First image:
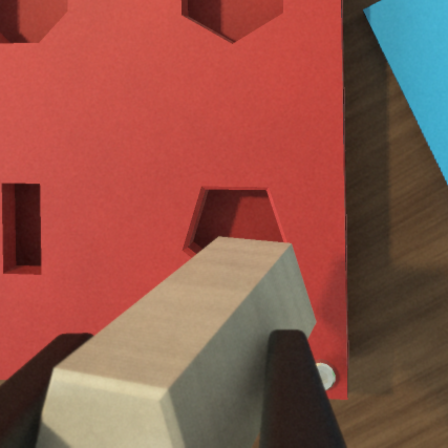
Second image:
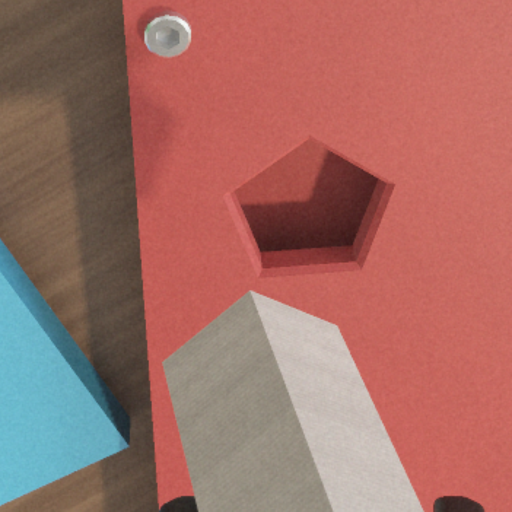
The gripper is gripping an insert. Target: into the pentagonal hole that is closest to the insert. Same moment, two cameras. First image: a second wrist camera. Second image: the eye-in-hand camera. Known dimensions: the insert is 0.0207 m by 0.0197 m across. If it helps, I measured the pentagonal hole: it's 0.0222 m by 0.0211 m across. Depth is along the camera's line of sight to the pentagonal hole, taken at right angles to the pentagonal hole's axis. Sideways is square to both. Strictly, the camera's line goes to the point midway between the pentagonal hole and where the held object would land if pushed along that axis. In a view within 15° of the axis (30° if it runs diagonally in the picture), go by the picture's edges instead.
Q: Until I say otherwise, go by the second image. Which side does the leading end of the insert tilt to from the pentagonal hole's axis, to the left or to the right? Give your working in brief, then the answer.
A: Leading end at [250, 362]
20 mm back along its center line: [297, 497]
If it were straight, that would be at [262, 502]
The difference has a component of 35.2 px to the right
At about 9.96 px/mm, that's 35.2 / 9.96 = 3.5 mm
Its back end leans asin(3.5 / 20) = 10° that way, so its leading end points to the left
So: left

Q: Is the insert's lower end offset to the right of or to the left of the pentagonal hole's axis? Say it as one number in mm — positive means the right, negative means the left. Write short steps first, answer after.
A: Leading end at [250, 362], pentagonal hole at [309, 213]
Gap along the axis ≈ 28.1 mm
Pushed straight in, it lands at [238, 220]
Its miss has a component of 71.3 px to the left
Scale that way ≈ 7.13 px/mm
Offset = 71.3 / 7.13 = 10.0 mm
So: -10.0

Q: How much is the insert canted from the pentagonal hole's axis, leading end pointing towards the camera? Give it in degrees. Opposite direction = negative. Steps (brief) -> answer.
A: If it were straight, the insert would be seen about 42° from end-on
It's seen about 43° from end-on
Its back end leans 43 - 42 = 1° further from the camera, so its leading end points nearer to the camera
So: +1

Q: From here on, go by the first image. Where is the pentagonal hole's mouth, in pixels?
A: [235, 233]

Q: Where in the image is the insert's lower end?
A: [256, 291]

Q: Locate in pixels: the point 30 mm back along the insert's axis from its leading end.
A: [162, 405]

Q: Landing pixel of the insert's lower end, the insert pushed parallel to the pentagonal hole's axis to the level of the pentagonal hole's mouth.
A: [280, 233]

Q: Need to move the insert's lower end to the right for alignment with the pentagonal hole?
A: no
